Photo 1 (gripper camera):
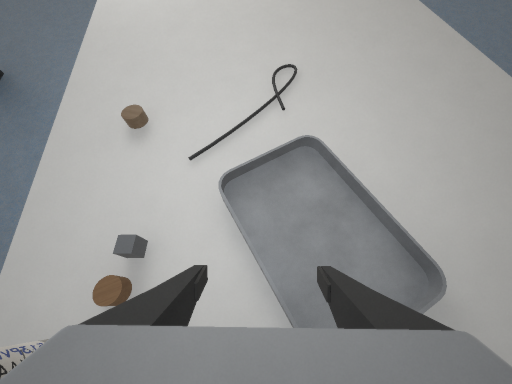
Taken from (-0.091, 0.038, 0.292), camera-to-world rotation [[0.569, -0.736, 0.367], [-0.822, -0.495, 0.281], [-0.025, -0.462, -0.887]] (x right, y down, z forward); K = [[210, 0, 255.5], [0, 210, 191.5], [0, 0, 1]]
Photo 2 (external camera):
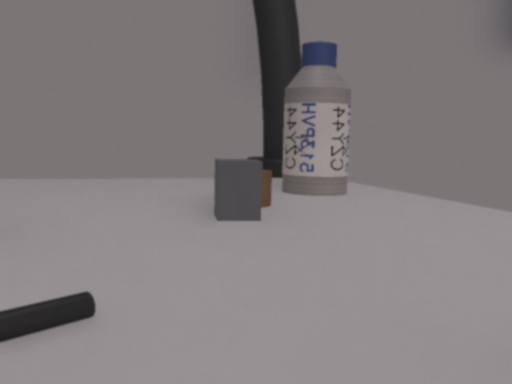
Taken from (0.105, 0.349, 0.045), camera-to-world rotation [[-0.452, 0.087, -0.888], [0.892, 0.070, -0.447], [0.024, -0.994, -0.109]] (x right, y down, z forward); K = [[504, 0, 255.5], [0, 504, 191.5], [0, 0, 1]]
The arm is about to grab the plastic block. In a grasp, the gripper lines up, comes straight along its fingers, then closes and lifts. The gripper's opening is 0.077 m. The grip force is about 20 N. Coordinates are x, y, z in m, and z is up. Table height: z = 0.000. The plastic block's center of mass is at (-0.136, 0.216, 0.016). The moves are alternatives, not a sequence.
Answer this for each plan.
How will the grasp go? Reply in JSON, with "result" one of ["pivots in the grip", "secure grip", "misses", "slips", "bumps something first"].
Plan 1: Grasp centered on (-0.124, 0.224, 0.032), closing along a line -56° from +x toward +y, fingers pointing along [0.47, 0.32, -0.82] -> {"result": "secure grip"}
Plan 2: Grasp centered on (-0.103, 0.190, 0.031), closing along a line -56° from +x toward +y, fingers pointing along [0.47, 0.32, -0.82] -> {"result": "bumps something first"}
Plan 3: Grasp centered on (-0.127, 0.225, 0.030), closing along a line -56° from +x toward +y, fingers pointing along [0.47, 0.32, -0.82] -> {"result": "secure grip"}
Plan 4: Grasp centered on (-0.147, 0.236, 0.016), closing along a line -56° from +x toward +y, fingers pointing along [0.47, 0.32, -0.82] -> {"result": "secure grip"}
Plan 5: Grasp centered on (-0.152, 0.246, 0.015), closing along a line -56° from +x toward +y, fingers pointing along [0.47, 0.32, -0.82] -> {"result": "bumps something first"}
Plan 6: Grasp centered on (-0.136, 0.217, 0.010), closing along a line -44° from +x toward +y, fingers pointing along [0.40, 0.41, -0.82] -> {"result": "secure grip"}
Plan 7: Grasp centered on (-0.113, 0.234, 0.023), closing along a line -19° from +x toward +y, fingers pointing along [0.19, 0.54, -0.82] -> {"result": "slips"}
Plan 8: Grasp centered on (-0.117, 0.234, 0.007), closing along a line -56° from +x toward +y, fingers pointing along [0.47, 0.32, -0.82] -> {"result": "secure grip"}
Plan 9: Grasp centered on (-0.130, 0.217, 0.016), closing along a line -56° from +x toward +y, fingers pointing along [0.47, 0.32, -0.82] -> {"result": "secure grip"}
